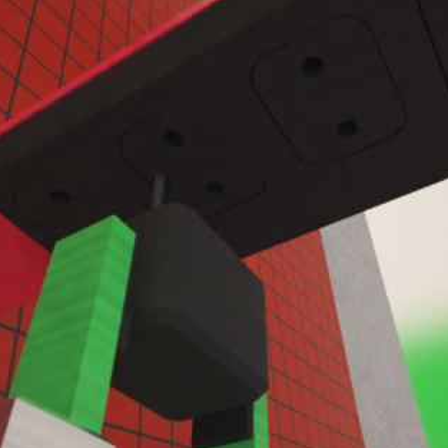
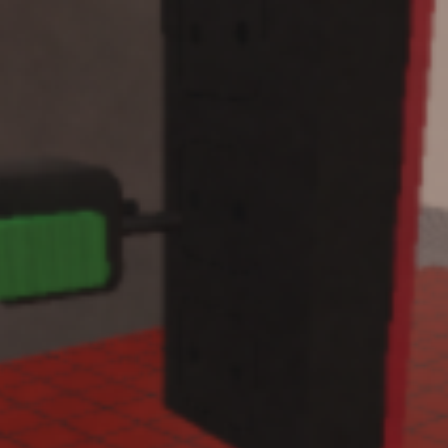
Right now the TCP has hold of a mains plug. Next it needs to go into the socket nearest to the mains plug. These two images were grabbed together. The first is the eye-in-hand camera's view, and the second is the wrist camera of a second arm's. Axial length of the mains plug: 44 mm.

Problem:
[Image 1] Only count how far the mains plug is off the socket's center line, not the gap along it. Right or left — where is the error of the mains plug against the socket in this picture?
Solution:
Left
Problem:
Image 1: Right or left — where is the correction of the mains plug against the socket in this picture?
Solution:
Right
